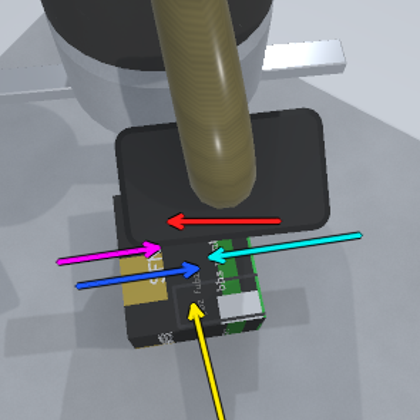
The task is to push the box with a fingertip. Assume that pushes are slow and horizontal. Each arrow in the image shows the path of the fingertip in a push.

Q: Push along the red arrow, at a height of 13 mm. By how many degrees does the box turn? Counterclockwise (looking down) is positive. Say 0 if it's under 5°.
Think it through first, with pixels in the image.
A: The push goes from (278, 221) to (170, 221).
In the image, it goes mostly left.
The center of mass is at (186, 263).
The push's line passes above the center of mass.
Pushing left, above the center of mass, turns it counterclockwise.
Answer: 34
